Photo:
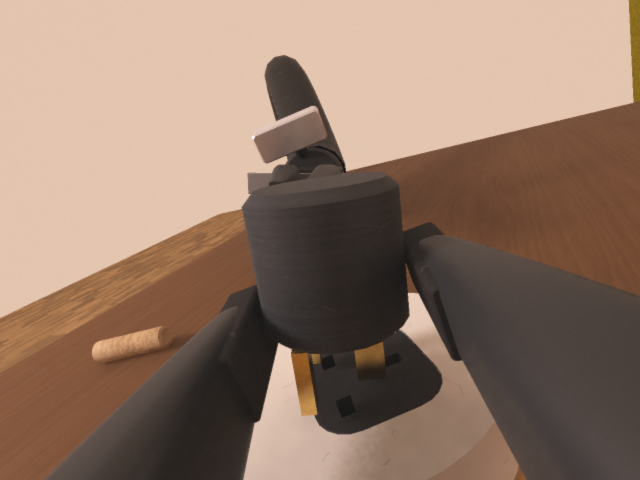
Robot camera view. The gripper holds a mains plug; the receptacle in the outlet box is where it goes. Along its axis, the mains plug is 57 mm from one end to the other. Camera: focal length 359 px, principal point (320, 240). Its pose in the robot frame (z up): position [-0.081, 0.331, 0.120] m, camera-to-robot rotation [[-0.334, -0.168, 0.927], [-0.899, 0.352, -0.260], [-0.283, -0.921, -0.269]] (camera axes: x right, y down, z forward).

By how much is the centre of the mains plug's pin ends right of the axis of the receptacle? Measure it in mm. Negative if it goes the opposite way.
-6.2
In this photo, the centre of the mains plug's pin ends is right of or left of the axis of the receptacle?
Left
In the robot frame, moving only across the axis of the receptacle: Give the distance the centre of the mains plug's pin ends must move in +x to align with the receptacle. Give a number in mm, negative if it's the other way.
3.4
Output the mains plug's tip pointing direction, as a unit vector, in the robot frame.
[0.02, 0.15, -0.99]
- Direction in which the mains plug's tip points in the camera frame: [0.14, 0.96, 0.25]
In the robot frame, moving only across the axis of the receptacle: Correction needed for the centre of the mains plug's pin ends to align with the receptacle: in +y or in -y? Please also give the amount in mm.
-y, 7.3 mm
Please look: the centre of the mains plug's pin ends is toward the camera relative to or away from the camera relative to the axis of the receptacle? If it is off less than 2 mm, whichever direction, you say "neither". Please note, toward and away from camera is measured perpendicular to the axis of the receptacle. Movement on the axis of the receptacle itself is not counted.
Toward
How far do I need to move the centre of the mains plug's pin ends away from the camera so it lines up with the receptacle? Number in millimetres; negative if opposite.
5.1
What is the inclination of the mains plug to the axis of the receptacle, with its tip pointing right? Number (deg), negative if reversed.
-9
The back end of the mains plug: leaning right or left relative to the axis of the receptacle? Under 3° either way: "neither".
Right
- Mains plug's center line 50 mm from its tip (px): (322, 208)
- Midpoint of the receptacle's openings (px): (365, 370)
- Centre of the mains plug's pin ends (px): (345, 378)
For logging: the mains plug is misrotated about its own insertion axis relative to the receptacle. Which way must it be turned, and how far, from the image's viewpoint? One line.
counterclockwise 15 degrees
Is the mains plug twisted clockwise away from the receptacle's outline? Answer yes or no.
Yes
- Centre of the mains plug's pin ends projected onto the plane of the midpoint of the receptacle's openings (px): (348, 387)
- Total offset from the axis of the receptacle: 8.0 mm
